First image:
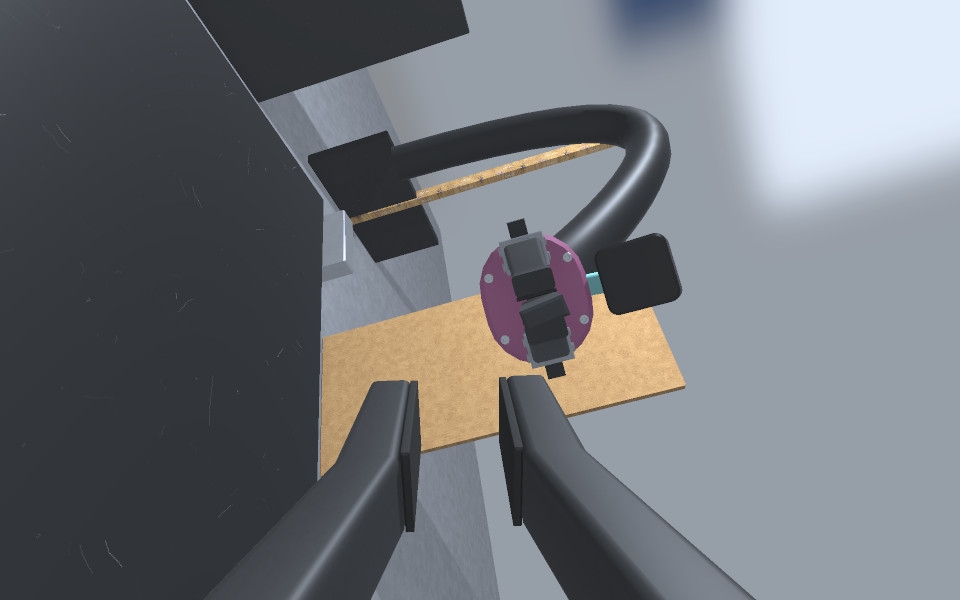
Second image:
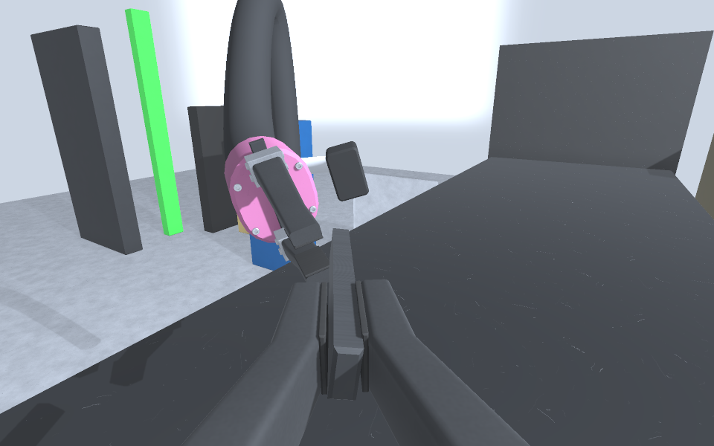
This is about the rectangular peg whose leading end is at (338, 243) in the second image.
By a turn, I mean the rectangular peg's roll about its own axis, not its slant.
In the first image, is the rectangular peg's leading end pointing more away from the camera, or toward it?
toward
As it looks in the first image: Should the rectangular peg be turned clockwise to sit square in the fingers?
yes
